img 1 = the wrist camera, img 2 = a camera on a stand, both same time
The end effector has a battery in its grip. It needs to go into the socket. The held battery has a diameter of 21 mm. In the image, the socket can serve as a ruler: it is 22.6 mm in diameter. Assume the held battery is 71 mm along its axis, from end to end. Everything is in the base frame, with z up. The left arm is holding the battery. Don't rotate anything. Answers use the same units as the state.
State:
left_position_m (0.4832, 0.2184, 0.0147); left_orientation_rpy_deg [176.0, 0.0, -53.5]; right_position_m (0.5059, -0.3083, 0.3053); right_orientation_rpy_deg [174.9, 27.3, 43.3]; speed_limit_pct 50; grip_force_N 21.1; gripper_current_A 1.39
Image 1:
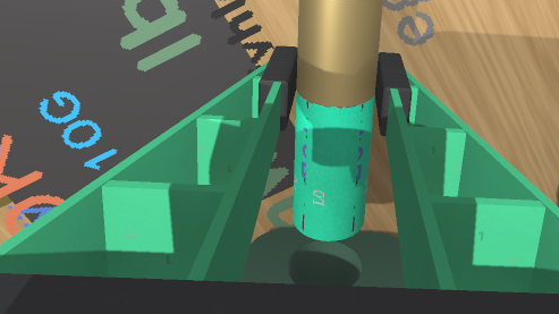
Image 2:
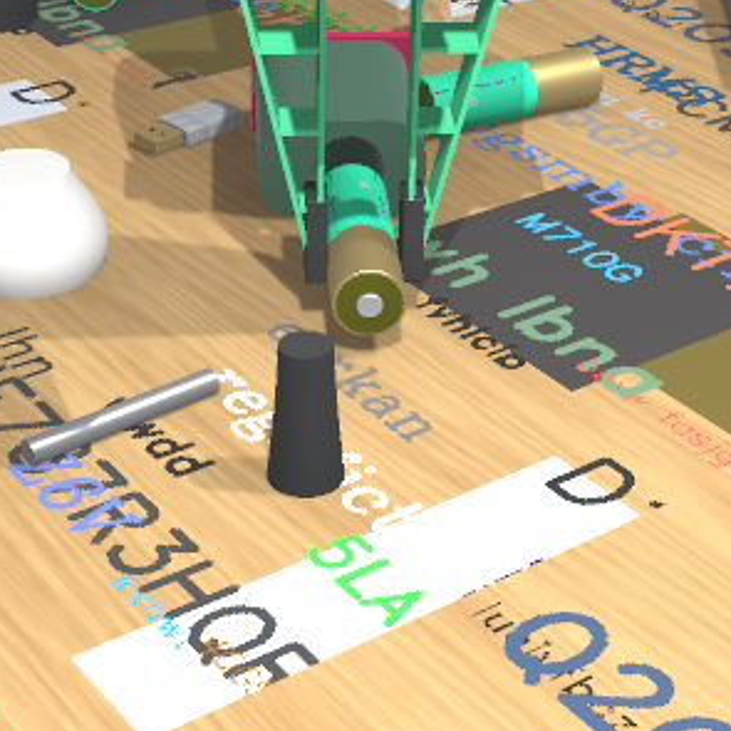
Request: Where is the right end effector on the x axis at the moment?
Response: 0.5059

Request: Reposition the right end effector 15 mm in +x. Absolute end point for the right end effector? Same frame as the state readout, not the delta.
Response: (0.5209, -0.3083, 0.3053)
